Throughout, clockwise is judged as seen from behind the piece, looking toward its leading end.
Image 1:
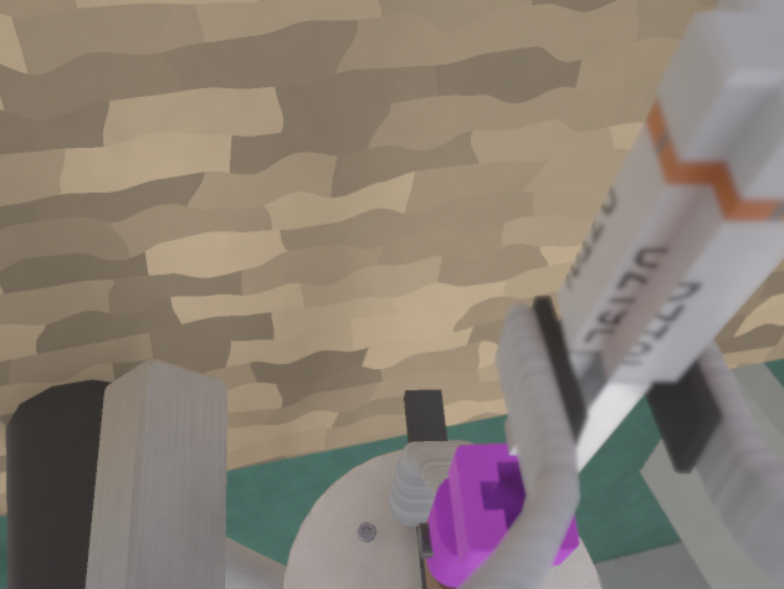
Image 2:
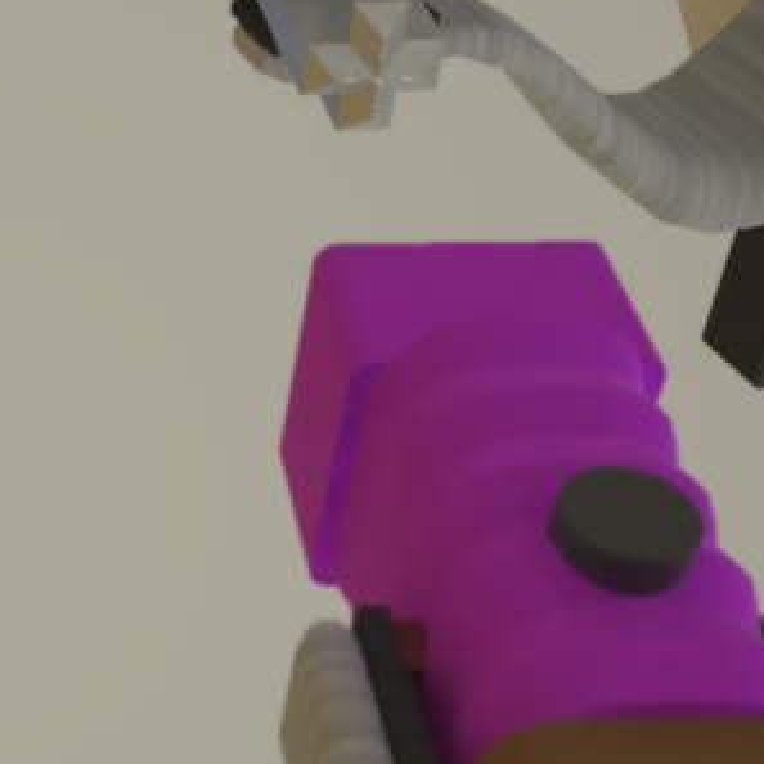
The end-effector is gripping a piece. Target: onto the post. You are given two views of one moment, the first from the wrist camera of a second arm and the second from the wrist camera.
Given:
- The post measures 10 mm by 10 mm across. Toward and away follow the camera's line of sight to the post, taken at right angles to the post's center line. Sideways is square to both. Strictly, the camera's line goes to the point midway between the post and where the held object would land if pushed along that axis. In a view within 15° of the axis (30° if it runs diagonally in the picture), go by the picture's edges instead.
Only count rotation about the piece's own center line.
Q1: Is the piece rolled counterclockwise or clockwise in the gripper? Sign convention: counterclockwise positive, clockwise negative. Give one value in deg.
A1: 0
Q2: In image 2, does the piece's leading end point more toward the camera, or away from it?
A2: Away
